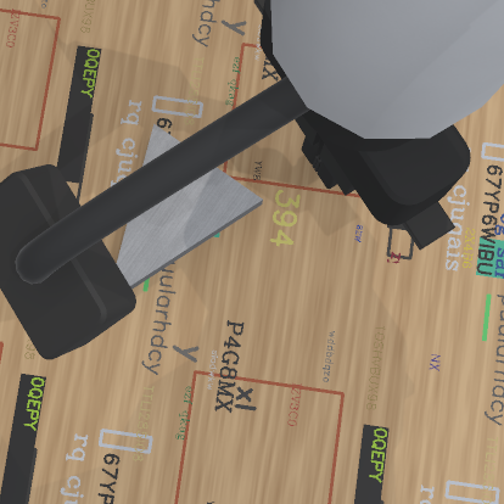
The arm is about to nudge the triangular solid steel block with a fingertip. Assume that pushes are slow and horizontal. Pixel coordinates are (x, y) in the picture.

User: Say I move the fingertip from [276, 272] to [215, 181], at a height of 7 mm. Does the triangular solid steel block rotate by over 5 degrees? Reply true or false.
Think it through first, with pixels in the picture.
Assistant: In the picture, it goes mostly up.
The center of mass is at [174, 210].
The push's line passes right of the center of mass.
Pushing up, right of the center of mass, turns it counterclockwise.
Answer: true
